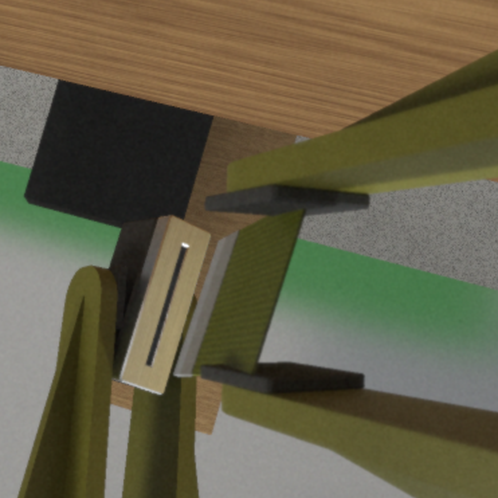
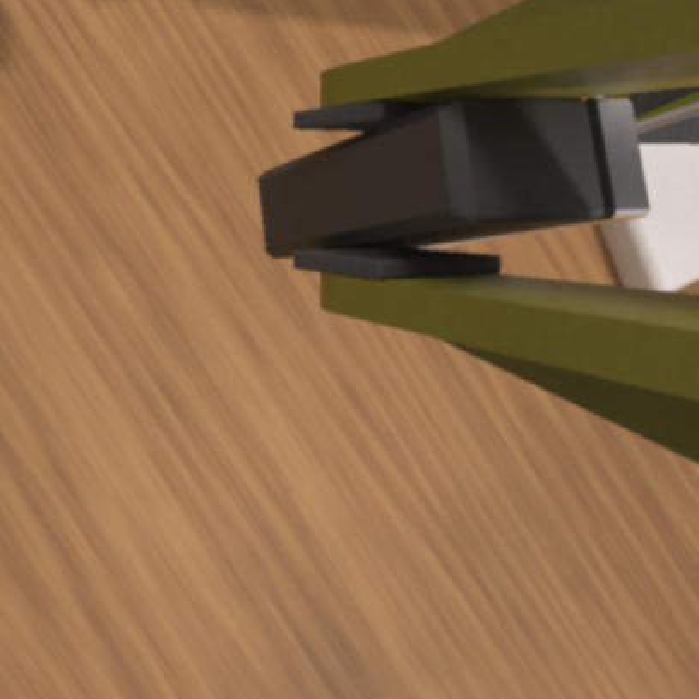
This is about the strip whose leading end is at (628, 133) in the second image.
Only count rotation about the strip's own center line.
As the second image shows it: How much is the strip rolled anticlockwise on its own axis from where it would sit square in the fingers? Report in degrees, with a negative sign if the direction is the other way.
21
